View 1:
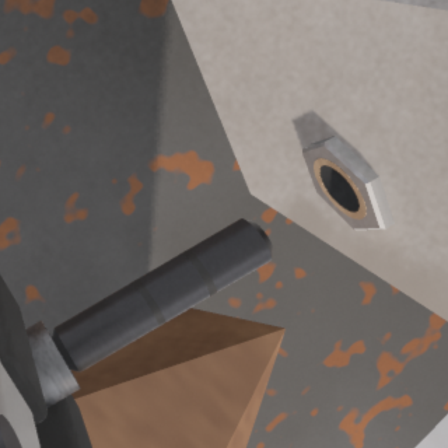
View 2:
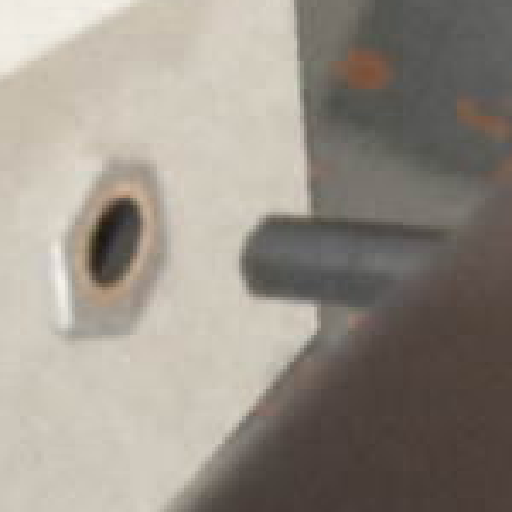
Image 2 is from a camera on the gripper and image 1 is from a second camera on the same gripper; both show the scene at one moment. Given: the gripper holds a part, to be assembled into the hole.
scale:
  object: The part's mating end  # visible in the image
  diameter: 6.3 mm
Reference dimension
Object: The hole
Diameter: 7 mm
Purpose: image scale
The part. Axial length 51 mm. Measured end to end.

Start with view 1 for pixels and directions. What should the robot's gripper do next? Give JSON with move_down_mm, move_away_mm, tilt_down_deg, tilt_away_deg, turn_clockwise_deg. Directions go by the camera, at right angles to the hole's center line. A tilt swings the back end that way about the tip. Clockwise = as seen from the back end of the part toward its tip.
{"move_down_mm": -0.2, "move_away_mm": 0.0, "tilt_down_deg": 0, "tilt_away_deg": 0, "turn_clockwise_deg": 0}
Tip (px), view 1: (261, 236)
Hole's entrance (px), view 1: (339, 188)
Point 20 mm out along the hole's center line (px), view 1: (205, 266)
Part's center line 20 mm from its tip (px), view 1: (127, 314)
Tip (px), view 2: (254, 254)
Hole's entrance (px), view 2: (115, 241)
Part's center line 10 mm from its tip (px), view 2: (377, 265)
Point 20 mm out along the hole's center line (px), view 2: (355, 264)
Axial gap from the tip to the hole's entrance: 1.18 cm
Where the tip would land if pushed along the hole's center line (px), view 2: (114, 240)
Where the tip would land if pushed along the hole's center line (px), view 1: (340, 190)
